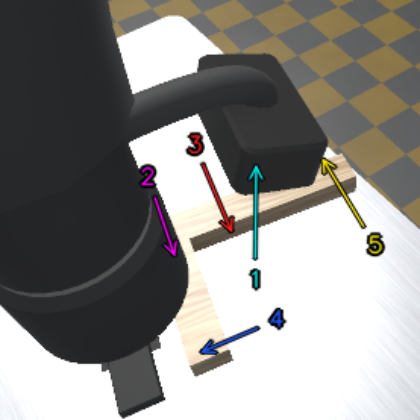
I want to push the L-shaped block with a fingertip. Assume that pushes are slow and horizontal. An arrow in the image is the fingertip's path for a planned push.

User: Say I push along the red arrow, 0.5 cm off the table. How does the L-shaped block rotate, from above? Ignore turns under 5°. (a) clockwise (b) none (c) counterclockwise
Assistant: b
